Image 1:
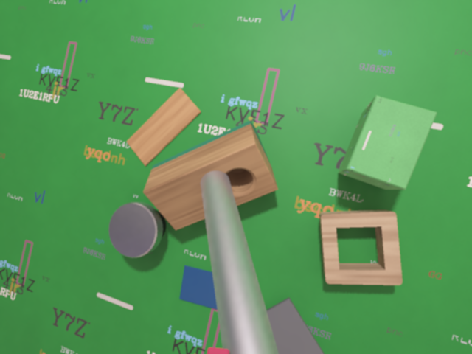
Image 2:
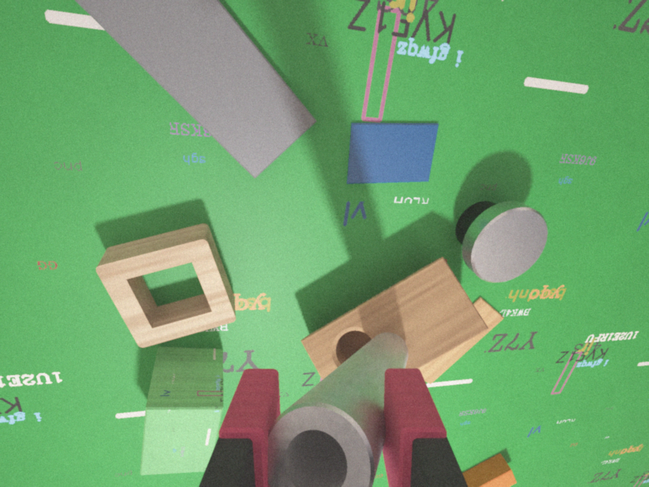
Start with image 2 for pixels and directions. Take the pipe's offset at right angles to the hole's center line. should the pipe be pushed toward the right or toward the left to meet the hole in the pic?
toward the left

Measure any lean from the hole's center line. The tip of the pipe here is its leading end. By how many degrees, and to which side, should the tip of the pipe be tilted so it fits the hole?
8° to the left
